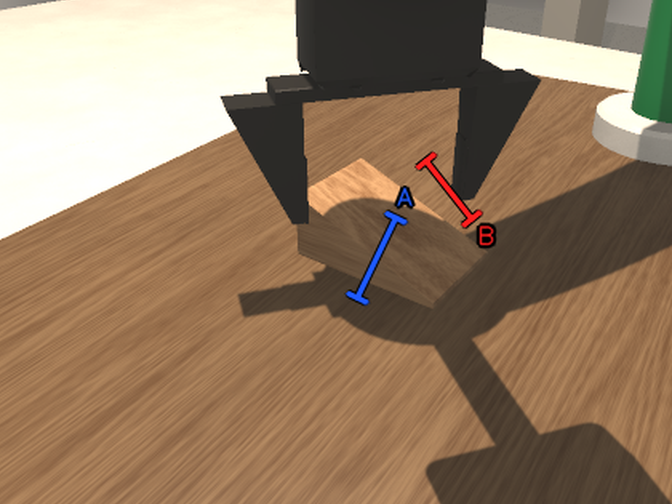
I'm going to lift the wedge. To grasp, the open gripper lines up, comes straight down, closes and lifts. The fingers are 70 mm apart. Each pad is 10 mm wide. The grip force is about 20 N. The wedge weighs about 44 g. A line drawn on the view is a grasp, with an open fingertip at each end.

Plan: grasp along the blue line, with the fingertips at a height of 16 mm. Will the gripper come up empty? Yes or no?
Yes
